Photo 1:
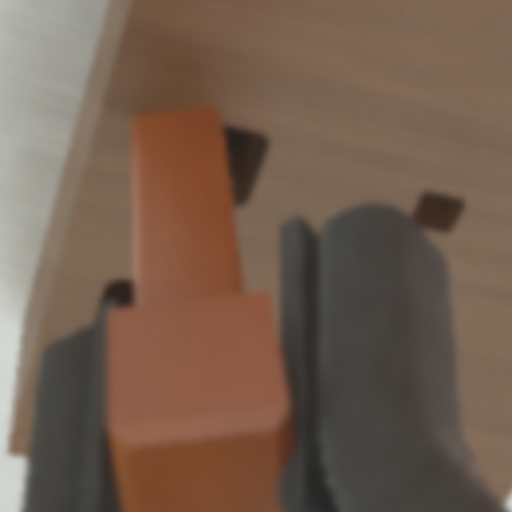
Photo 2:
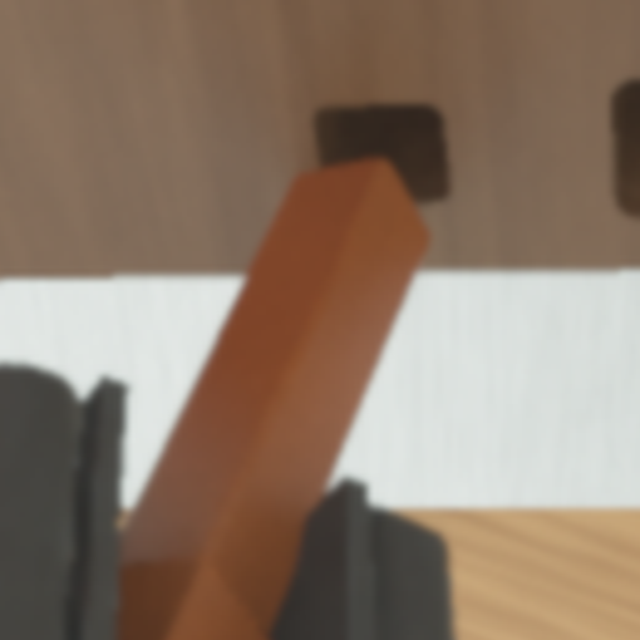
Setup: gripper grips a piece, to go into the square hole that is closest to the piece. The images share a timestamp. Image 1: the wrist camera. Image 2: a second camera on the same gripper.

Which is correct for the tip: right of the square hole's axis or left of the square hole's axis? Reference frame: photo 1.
left
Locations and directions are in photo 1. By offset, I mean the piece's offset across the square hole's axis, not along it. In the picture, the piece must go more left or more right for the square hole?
More right
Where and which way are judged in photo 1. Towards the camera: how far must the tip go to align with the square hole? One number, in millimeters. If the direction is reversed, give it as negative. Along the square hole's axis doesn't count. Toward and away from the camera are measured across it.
-2.6
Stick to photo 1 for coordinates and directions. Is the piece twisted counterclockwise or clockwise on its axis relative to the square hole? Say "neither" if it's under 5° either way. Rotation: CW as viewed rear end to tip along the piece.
counterclockwise
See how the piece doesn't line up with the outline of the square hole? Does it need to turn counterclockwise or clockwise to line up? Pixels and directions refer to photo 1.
clockwise
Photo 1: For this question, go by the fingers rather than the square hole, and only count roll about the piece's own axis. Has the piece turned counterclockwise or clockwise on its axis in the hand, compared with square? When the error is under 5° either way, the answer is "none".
clockwise
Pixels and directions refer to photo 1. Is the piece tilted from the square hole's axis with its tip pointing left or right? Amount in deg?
3° left
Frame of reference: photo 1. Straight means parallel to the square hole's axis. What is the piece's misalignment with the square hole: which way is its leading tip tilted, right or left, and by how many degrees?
Left, 3 degrees
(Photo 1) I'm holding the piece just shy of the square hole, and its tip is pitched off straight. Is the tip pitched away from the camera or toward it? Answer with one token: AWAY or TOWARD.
AWAY
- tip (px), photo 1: [179, 150]
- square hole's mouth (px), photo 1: [212, 163]
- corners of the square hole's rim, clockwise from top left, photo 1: [177, 113], [273, 135], [246, 210], [153, 190]
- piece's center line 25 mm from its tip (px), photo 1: [190, 281]
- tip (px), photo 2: [362, 209]
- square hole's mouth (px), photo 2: [383, 155]
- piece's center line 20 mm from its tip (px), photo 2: [271, 410]
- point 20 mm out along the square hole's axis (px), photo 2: [355, 357]
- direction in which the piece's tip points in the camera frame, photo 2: [0.32, -0.73, 0.61]
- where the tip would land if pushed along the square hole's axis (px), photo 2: [364, 194]
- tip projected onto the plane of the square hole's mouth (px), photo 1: [179, 140]
